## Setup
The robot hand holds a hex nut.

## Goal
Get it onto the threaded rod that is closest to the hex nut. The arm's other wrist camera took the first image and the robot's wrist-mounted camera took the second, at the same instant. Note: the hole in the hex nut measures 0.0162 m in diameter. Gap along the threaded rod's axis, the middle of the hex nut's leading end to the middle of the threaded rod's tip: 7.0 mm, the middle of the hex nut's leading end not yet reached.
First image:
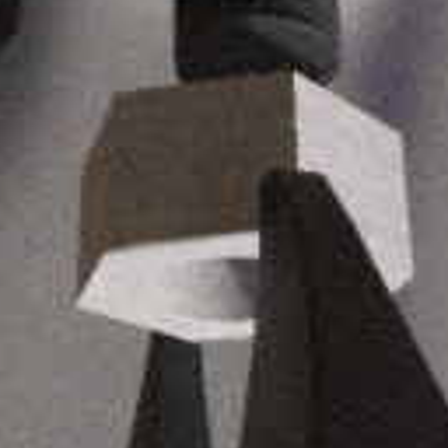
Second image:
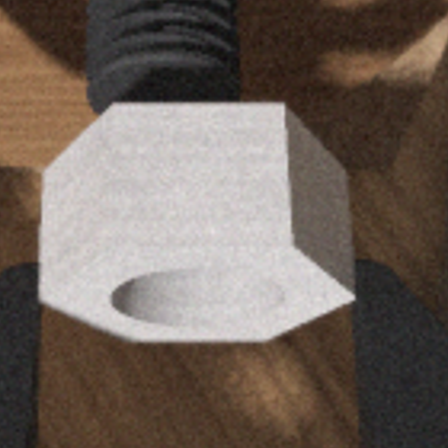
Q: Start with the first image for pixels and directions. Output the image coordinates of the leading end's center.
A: (236, 150)

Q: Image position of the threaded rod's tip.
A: (258, 69)

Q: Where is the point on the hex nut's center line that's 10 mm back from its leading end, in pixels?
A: (238, 252)

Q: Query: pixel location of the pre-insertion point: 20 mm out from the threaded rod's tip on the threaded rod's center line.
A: (264, 274)

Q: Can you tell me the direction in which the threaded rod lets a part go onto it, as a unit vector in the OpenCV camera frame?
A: [-0.01, -0.91, 0.41]

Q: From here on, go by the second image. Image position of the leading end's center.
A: (195, 168)

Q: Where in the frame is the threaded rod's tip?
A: (163, 100)

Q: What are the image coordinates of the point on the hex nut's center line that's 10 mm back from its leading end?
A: (196, 263)

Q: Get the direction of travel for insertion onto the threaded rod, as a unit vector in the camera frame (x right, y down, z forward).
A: [-0.02, -0.91, 0.41]

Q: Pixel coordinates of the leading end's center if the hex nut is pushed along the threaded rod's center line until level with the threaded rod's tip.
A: (193, 107)

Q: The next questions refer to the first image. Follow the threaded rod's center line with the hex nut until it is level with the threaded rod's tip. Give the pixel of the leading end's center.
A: (235, 83)

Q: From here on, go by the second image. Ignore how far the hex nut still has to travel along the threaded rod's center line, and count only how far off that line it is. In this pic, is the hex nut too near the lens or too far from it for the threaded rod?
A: Too far

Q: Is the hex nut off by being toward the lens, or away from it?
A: Away from the lens, 1.3 mm.

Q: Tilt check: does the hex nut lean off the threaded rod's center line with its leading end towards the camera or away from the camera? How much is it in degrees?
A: 0°

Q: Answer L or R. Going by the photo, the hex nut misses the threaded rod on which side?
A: R

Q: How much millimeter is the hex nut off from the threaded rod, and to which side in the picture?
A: 3.0 mm to the right
